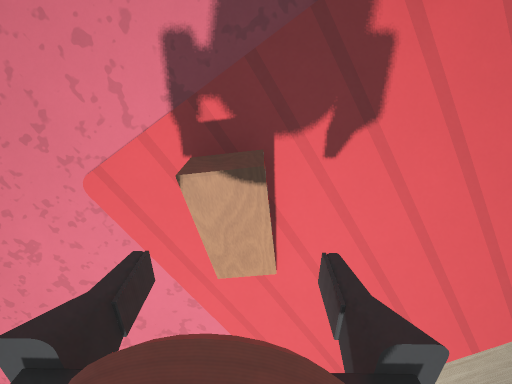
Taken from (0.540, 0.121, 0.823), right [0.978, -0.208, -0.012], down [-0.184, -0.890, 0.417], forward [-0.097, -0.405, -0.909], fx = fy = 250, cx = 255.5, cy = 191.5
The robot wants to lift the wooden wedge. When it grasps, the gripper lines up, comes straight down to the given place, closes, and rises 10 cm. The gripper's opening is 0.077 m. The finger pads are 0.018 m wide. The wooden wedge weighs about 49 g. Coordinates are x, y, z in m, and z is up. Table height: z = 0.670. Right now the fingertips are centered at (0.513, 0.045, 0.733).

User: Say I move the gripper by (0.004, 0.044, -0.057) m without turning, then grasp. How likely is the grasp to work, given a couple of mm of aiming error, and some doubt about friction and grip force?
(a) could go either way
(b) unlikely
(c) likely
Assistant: a

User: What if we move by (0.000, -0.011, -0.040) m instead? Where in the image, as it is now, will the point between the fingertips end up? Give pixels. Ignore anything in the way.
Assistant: (245, 236)
